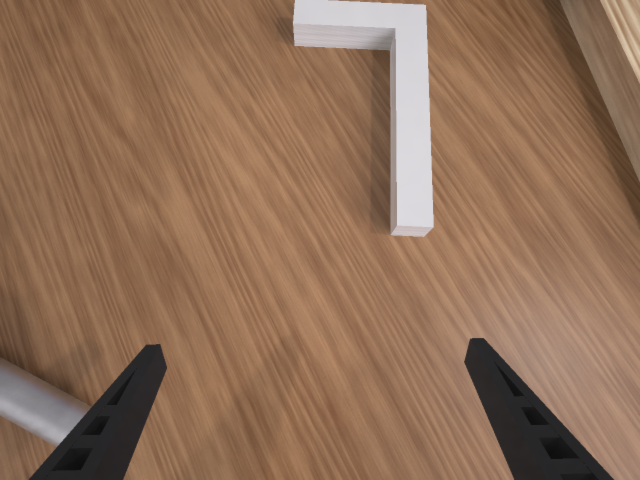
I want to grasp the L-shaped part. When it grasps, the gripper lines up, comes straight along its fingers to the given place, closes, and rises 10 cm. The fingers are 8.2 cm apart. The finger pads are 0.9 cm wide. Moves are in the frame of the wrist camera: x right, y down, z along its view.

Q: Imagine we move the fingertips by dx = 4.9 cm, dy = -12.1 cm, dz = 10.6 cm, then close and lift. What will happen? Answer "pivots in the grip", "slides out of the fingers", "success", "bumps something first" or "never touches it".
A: success

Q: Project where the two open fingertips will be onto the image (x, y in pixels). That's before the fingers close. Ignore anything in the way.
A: (332, 77) and (480, 76)

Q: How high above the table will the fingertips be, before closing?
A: 0.9 cm

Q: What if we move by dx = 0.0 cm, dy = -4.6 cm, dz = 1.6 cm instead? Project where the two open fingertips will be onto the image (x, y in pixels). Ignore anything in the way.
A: (185, 191) and (446, 188)

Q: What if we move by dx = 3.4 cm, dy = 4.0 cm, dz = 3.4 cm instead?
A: (298, 437) and (524, 432)
